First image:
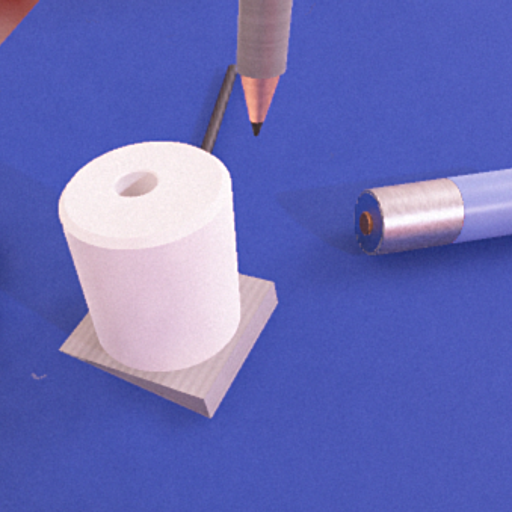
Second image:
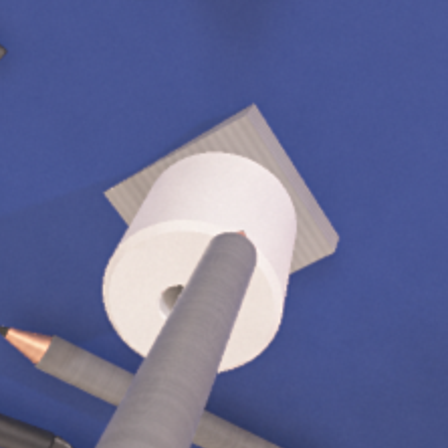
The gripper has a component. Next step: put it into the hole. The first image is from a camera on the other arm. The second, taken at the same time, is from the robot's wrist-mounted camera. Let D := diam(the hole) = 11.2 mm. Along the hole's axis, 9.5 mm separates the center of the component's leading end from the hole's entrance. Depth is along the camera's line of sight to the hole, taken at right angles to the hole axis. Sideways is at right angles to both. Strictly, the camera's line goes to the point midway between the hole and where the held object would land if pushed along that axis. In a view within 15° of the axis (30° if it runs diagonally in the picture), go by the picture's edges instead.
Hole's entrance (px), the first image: (135, 182)
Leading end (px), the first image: (256, 135)
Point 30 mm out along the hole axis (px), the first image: (111, 64)
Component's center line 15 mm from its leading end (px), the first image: (260, 69)
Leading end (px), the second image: (242, 232)
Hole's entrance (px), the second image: (181, 305)
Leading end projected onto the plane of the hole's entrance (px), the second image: (247, 214)
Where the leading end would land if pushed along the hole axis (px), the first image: (257, 170)
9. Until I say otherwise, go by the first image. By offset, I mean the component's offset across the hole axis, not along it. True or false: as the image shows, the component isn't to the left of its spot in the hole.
True
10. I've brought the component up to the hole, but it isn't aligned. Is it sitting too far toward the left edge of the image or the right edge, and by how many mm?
The right edge, 30.0 mm
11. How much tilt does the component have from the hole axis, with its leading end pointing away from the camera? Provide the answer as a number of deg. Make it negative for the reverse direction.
-4
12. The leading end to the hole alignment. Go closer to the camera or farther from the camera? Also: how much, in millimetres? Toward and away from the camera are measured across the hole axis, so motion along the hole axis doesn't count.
2.6 mm farther
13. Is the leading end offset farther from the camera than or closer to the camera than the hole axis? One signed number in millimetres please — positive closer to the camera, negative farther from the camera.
2.6
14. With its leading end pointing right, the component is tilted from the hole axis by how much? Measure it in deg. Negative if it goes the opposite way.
-6
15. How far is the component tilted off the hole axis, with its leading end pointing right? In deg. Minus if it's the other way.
-6
